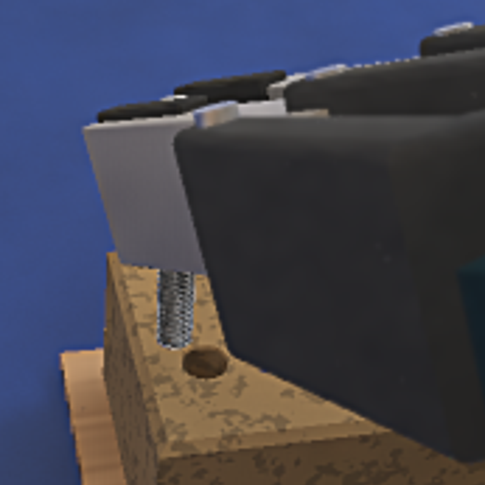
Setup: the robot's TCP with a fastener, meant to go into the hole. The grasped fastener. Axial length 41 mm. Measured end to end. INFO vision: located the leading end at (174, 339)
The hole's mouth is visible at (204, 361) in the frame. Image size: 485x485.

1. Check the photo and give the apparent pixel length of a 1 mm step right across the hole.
6.1
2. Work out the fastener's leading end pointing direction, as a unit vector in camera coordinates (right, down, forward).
[-0.06, 0.85, 0.53]
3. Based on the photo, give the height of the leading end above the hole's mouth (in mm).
5.5
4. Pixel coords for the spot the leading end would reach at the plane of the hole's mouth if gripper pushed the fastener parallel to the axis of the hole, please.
(172, 364)
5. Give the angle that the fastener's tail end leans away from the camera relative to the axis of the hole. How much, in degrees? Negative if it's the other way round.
4
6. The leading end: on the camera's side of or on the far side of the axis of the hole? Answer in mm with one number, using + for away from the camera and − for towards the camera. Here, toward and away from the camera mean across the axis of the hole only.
-1.4
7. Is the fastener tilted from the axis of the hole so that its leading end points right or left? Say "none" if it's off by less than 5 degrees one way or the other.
none
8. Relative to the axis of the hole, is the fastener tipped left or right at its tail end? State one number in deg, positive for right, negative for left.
-2
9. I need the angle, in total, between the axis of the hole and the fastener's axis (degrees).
5
